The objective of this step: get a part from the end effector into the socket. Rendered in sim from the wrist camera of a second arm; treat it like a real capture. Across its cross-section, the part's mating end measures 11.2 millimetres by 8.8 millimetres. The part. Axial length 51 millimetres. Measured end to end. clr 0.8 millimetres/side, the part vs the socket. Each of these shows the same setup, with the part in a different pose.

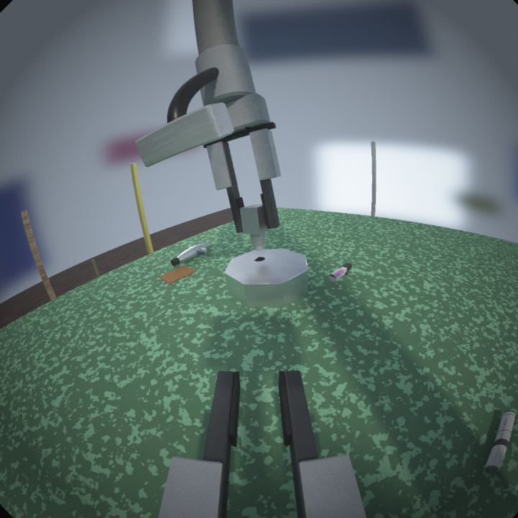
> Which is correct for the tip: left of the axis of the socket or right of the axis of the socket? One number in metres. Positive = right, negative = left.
+0.002

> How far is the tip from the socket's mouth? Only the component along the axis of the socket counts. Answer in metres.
0.011 m

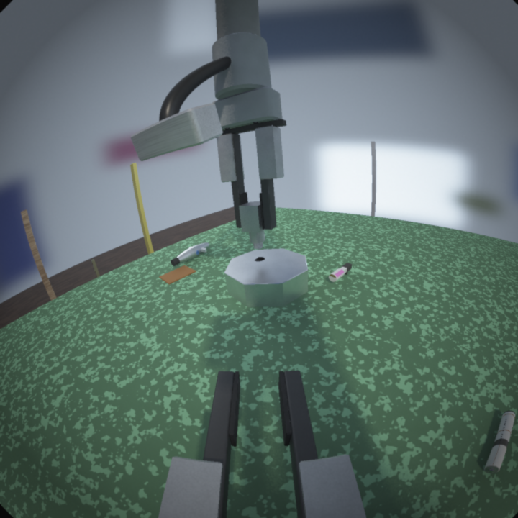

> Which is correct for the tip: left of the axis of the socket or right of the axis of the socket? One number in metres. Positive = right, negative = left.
0.000

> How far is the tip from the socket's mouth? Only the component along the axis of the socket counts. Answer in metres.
0.015 m

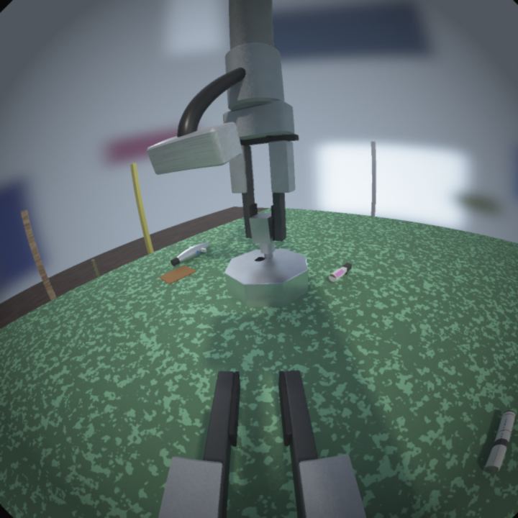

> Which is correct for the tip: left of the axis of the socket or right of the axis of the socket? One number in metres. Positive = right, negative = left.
+0.011

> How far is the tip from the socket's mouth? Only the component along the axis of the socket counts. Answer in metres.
0.000 m

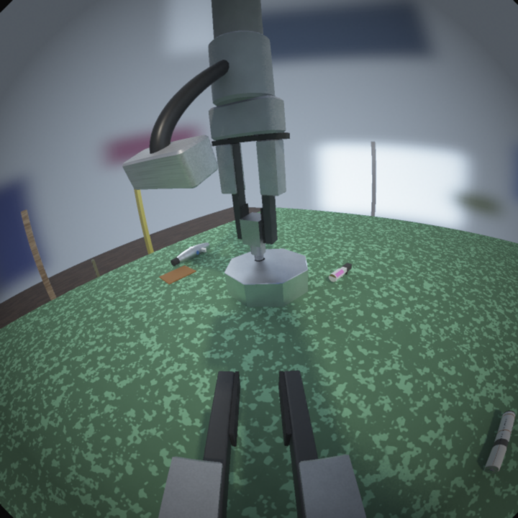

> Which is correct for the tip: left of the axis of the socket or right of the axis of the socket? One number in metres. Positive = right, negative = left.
0.000

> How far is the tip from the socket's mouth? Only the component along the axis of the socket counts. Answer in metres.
0.002 m

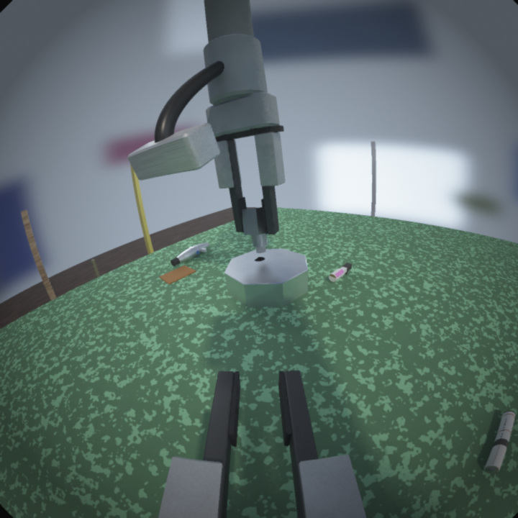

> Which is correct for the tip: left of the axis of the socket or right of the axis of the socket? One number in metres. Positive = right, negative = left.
+0.003

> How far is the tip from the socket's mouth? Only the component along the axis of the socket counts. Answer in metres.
0.009 m

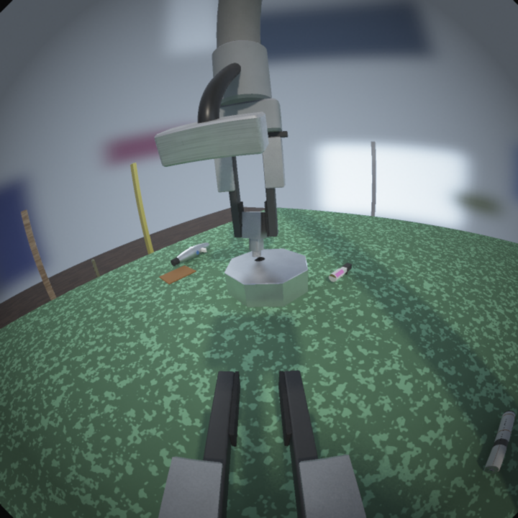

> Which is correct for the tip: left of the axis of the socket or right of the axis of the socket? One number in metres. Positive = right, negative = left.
-0.003

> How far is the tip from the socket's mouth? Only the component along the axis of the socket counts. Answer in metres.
0.005 m

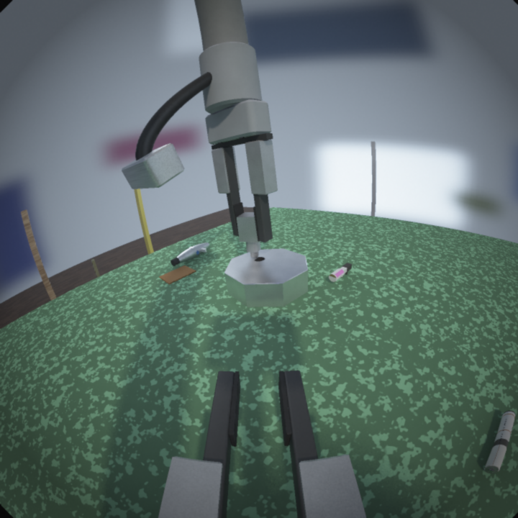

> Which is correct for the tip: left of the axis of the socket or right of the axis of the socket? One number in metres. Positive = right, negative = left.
-0.006

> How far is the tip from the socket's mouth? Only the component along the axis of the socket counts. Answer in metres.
0.002 m

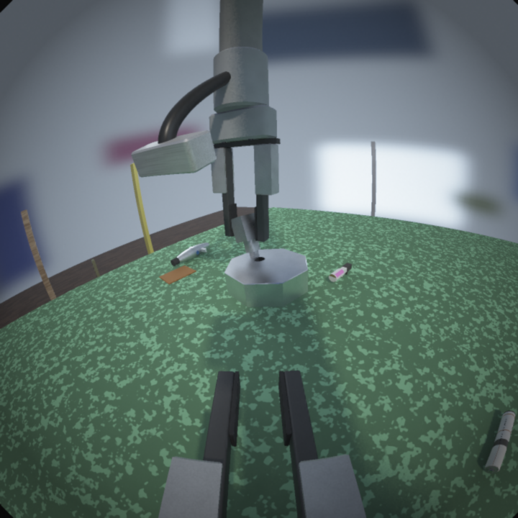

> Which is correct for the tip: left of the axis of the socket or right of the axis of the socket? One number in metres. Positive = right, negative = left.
-0.005

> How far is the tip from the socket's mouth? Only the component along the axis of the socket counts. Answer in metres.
0.001 m
